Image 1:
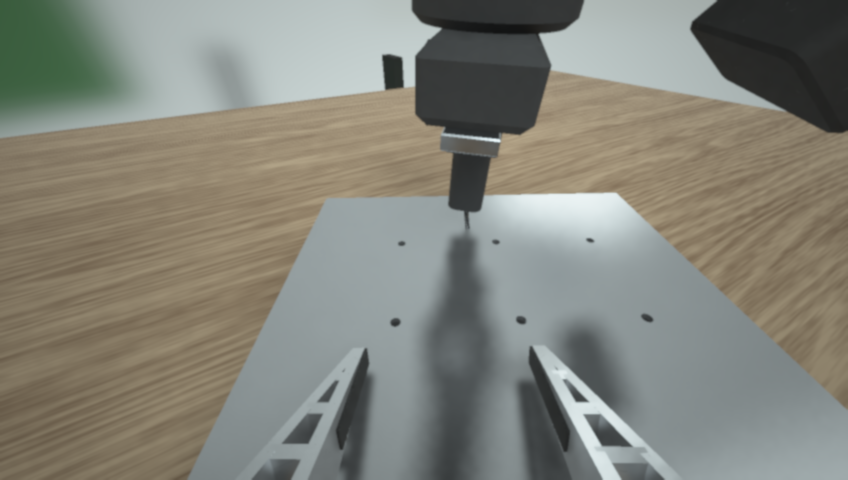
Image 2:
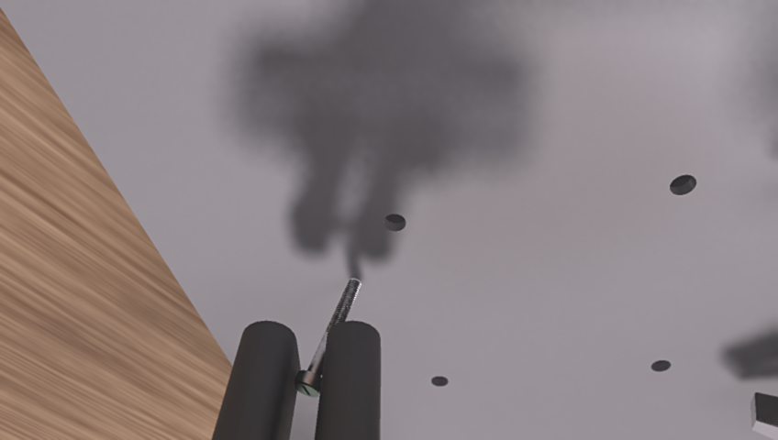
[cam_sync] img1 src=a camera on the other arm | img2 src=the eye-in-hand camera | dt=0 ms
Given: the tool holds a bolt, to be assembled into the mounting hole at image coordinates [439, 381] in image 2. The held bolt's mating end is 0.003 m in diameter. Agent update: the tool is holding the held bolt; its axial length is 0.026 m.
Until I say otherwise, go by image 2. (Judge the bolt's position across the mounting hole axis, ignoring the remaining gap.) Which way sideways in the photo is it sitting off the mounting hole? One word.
left
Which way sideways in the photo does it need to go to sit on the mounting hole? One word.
right
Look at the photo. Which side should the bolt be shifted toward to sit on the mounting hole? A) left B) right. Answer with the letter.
B
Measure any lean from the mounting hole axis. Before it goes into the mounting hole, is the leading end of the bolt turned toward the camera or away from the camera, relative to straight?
toward
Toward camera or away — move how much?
33.7 mm away from the camera.
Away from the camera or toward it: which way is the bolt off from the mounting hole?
toward
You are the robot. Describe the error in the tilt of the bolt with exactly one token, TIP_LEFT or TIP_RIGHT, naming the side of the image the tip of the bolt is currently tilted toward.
TIP_RIGHT
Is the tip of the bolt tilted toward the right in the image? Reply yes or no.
yes
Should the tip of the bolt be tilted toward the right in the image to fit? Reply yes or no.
no
